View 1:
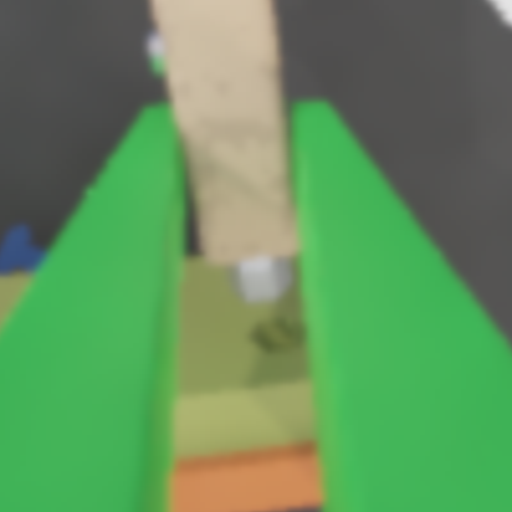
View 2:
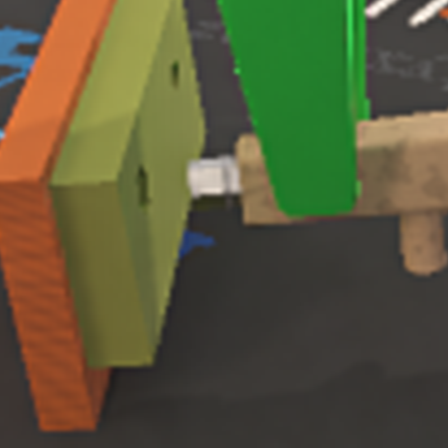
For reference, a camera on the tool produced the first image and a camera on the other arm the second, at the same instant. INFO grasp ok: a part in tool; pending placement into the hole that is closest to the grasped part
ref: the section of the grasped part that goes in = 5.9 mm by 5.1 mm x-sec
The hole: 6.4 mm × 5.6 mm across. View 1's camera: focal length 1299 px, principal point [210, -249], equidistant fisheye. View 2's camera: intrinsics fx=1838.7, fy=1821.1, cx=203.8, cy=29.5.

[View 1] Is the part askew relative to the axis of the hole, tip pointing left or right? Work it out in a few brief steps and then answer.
Tip at [261, 287]
20 mm back along its center line: [230, 103]
If it were straight, that would be at [251, 102]
The difference has a component of 20.1 px left
At about 11.22 px/mm, that's 20.1 / 11.22 = 1.8 mm
Its tail end leans asin(1.8 / 20) = 5° that way, so its tip points right
=> right
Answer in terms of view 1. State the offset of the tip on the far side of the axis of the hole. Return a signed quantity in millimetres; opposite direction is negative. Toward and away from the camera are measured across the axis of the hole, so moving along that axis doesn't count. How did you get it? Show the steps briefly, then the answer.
View 1: tip at [261, 287], hole at [279, 334]
View 2: tip at [192, 186], hole at [143, 190]
Let g be the gap along the axis, d the offset away from view 1's camera, and s the offset to the right in view 1
s ≈ -1.5 mm
In view 1 it looks 4.7 mm out along the axis: 0.81 g + 0.59 d = 4.7
In view 2 it looks 0.0 mm across the axis (down is positive): 0.93 d + 0.37 s = 0.0
Solving: g = 5.4 mm, d = 0.6 mm
=> 0.6
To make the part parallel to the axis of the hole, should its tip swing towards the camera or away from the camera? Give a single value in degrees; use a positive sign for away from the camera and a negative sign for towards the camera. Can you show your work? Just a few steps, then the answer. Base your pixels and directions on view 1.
If it were straight, the part would be seen about 56° from end-on
It's seen about 57° from end-on
Its tail end leans 57 - 56 = 1° away from the camera, so its tip points towards the camera
=> 1
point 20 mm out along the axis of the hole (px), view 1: [270, 157]
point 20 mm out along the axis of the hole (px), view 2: [316, 176]
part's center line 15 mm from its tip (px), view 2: [321, 173]
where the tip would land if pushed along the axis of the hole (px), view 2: [146, 189]
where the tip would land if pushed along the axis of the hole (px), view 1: [263, 331]
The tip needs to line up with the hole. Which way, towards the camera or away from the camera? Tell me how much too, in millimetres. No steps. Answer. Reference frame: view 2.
1.6 mm towards
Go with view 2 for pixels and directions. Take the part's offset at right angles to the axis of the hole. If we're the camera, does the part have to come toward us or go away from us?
toward us
